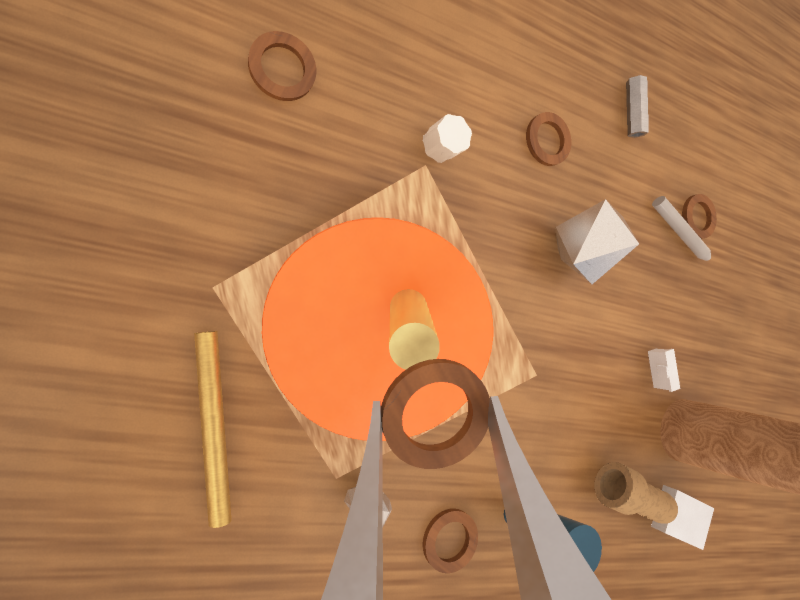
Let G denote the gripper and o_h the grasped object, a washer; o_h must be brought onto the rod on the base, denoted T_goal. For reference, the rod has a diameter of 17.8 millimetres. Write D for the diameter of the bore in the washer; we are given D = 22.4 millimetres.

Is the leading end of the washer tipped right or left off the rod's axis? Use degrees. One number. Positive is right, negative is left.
-11.5
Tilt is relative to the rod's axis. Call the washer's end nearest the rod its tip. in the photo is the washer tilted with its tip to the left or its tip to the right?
left
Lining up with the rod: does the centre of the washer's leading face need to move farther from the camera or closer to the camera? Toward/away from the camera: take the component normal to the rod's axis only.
Closer
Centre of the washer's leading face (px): [434, 411]
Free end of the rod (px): [414, 347]
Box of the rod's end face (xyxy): [389, 322, 439, 371]
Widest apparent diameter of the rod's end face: 51 px
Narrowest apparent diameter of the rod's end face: 48 px
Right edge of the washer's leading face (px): [485, 397]
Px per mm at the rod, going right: 2.8
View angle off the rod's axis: 18.1 degrees
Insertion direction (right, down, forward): [0.00, -0.20, 0.98]
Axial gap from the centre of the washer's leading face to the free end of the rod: 22.0 mm
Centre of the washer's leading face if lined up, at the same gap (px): [417, 369]
